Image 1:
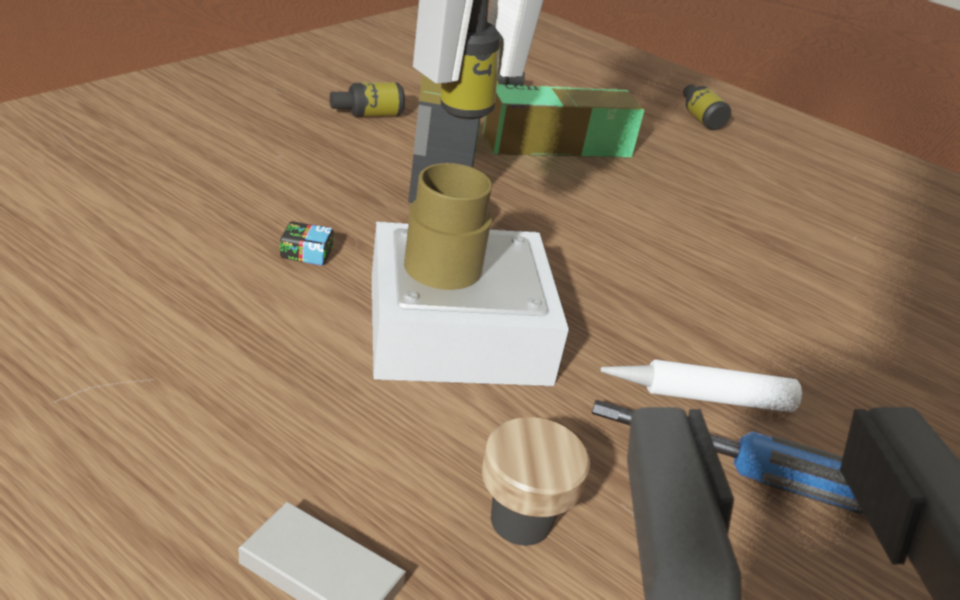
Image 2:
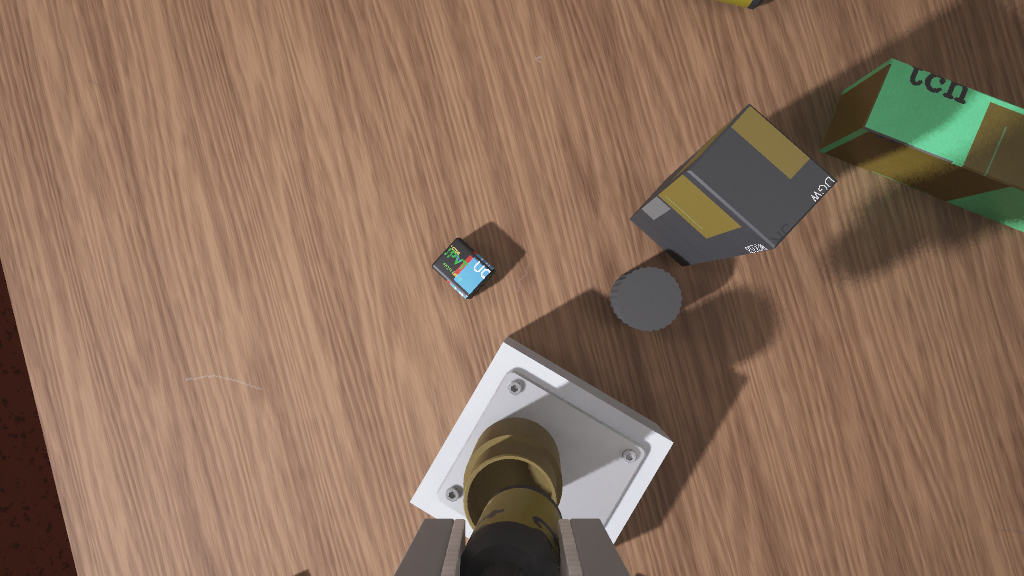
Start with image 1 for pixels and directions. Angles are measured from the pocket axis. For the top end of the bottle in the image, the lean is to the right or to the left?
left
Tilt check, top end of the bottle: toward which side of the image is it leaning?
Left
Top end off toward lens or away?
toward
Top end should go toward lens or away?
away
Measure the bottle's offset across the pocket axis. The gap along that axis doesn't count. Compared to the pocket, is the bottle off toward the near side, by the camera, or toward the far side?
Toward the far side, 6.8 mm.
